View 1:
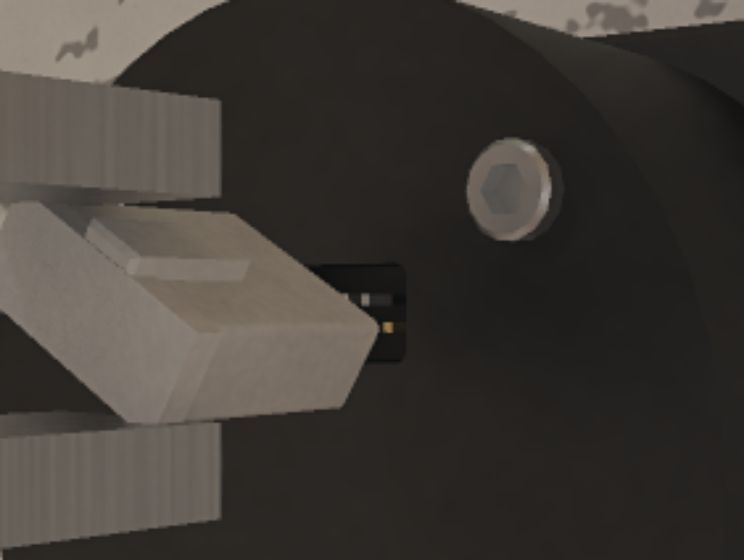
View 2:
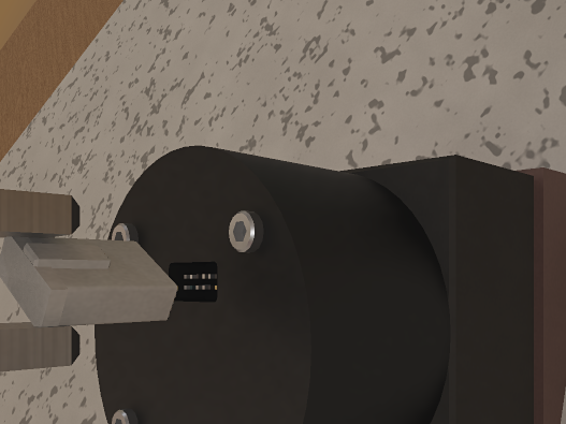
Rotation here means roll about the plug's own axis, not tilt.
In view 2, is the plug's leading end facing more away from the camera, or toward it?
away
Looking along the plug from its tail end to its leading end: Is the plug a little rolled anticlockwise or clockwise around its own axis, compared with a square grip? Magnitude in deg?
clockwise, 31°
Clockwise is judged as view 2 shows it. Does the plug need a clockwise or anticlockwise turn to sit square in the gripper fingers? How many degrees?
anticlockwise, 31°
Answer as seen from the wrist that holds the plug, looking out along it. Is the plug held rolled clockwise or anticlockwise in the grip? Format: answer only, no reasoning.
clockwise
